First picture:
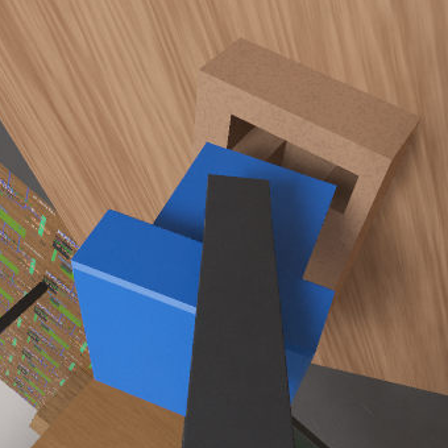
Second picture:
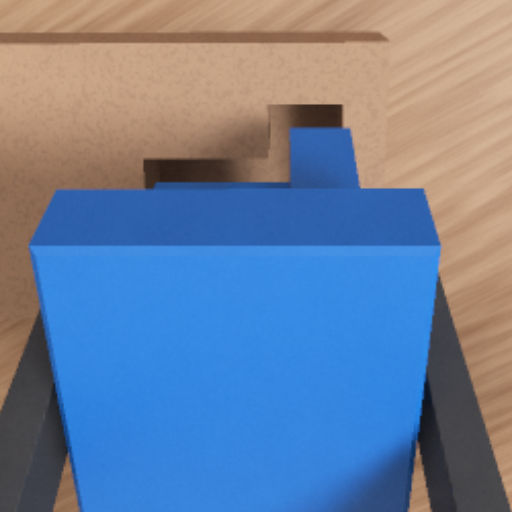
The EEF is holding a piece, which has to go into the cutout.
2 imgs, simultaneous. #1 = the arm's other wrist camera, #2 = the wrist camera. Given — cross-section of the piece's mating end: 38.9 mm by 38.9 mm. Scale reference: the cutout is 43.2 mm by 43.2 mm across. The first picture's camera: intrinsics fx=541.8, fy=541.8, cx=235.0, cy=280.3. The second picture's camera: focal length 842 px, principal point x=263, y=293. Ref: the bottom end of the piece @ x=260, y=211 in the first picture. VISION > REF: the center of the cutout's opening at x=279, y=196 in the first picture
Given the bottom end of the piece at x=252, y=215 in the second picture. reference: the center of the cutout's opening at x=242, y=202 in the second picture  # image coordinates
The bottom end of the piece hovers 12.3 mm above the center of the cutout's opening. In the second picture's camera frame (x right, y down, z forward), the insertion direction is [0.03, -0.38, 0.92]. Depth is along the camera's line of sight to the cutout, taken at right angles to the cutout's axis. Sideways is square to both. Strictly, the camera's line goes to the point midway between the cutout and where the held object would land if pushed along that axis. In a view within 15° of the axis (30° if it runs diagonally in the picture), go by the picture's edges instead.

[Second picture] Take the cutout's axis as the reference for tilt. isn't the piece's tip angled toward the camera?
yes
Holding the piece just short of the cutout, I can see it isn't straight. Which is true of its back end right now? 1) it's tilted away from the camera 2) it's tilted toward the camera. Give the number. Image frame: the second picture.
1
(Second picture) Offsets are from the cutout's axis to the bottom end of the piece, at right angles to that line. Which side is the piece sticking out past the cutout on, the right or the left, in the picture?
right
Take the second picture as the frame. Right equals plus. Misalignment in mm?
2.4 mm
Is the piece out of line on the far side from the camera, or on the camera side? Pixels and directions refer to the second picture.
On the camera side, 1.2 mm.
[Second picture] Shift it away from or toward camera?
Away
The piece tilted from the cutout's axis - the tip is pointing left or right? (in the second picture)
Left
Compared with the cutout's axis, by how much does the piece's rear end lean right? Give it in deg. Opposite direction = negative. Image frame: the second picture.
2
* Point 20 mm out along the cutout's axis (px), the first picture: x=248, y=233
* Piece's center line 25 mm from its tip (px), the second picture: x=247, y=281
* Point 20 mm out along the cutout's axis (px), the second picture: x=237, y=231
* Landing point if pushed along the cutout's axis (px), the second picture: x=254, y=199
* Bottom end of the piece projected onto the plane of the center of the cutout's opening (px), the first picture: x=279, y=189
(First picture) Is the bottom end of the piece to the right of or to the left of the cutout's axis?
Left
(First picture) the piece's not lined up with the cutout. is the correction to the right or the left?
to the right
